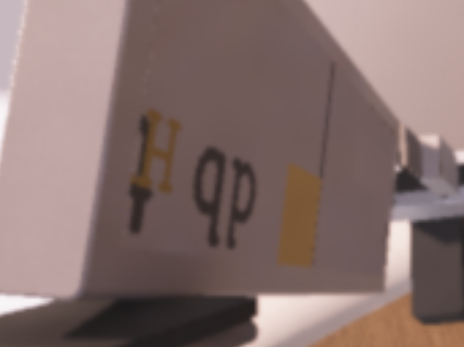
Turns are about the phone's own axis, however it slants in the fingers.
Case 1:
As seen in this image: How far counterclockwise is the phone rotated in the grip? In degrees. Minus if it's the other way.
-4
